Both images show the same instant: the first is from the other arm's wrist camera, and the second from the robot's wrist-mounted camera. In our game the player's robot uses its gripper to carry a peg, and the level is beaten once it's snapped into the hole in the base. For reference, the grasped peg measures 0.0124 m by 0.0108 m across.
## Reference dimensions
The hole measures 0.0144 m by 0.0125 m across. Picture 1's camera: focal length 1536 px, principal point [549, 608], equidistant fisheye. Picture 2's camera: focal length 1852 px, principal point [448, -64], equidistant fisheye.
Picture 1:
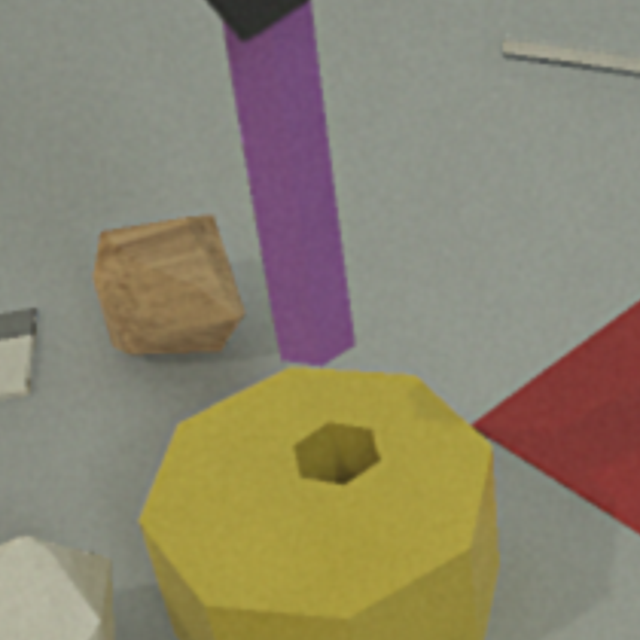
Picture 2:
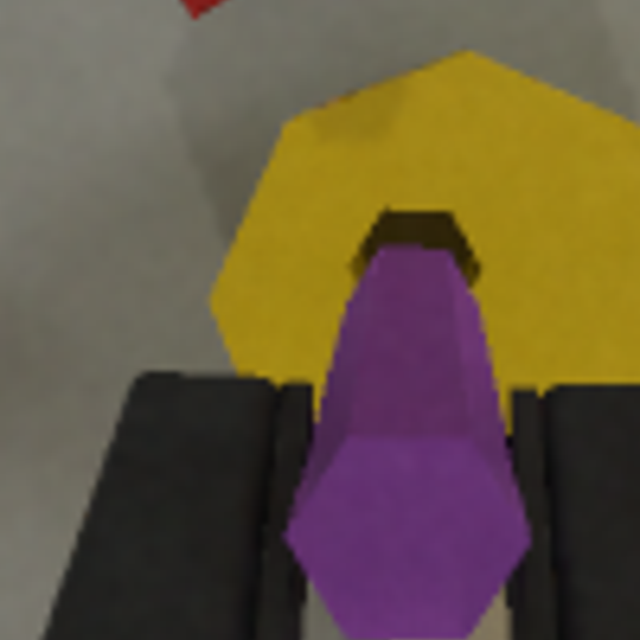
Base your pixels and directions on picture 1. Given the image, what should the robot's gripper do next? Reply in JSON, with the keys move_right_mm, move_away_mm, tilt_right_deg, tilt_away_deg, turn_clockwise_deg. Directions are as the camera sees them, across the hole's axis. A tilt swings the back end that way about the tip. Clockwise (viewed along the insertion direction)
{"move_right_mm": 0.4, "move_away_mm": -0.1, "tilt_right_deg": 0, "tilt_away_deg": 0, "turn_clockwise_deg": 0}
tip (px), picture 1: [315, 339]
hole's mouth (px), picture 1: [336, 452]
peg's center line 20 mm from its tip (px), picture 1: [297, 226]
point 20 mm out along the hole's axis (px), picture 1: [320, 354]
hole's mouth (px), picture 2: [415, 268]
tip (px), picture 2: [412, 304]
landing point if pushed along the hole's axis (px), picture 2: [414, 272]
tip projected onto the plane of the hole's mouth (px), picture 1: [333, 453]
